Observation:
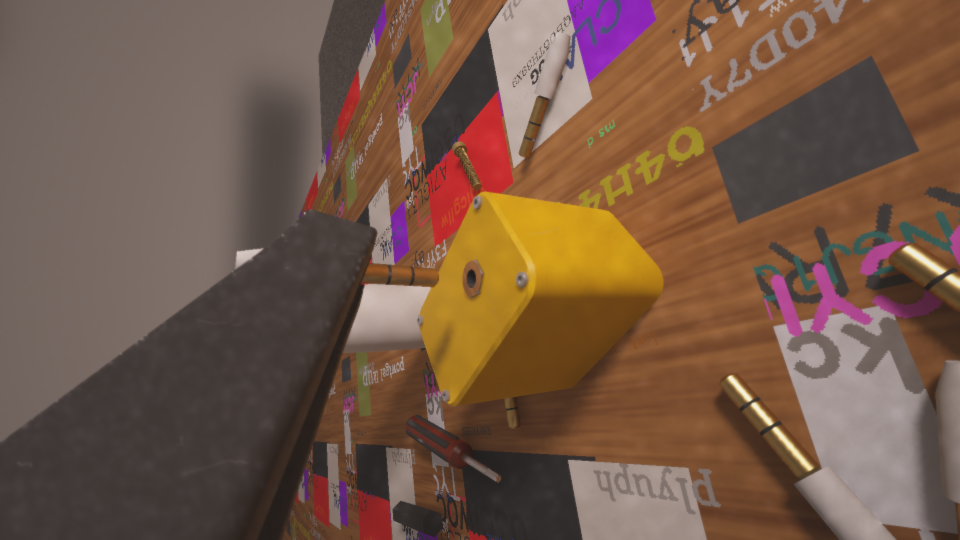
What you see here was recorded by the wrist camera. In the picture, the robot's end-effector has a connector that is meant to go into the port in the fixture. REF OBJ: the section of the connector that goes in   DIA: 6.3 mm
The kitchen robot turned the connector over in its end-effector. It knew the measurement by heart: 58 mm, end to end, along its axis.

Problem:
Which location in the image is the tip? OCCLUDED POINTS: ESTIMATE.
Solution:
x=436, y=278
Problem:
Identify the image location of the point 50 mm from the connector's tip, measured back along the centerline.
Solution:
x=268, y=266
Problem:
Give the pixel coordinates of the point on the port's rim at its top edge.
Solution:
x=471, y=269
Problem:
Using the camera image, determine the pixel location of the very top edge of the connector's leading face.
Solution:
x=436, y=271
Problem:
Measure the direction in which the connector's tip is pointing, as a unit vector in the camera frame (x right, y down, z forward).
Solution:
[0.85, 0.07, 0.52]
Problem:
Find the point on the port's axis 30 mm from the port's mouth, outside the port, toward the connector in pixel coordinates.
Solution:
x=388, y=276
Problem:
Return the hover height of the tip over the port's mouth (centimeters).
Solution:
1.36 cm
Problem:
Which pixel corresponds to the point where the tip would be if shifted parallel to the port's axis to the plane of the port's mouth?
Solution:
x=471, y=278
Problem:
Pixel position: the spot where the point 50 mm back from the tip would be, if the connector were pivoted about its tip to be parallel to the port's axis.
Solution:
x=268, y=273
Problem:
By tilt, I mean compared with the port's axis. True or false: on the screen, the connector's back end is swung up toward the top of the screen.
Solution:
True
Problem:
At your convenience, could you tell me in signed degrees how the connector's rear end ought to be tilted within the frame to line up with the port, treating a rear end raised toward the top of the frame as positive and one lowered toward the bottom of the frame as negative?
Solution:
-2°
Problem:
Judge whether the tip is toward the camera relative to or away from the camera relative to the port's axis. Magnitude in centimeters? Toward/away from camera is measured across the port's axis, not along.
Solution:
Toward, 0.01 cm
